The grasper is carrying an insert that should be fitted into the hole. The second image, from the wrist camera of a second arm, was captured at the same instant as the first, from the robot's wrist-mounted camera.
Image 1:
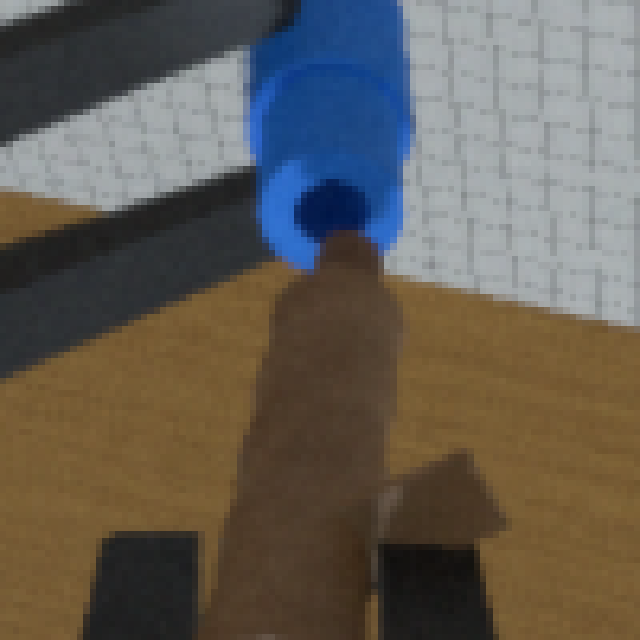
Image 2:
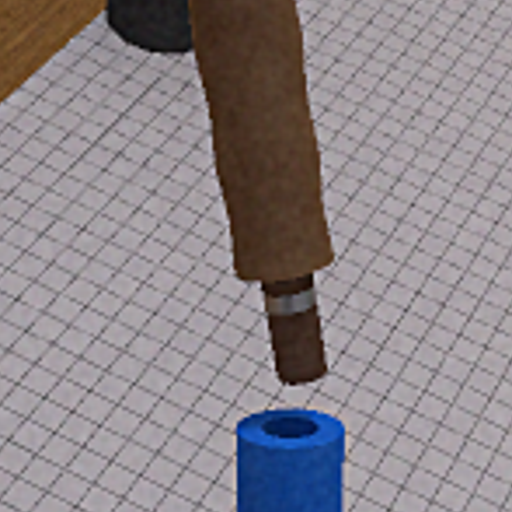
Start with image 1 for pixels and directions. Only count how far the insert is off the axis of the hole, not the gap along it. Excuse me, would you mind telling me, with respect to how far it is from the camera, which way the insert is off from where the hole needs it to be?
Too far from the camera

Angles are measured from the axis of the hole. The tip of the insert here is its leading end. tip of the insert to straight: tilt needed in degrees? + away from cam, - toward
-8°

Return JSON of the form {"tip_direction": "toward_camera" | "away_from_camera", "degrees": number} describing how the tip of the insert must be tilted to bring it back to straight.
{"tip_direction": "toward_camera", "degrees": 8}

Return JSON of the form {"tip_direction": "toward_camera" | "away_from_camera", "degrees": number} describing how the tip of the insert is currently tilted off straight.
{"tip_direction": "away_from_camera", "degrees": 8}

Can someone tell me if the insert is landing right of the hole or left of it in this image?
It's landing right of it.

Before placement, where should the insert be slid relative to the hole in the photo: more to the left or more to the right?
It should be slid more to the left.

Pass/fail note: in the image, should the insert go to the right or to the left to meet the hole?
To the left

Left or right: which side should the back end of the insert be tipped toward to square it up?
Right

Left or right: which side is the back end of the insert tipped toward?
Left
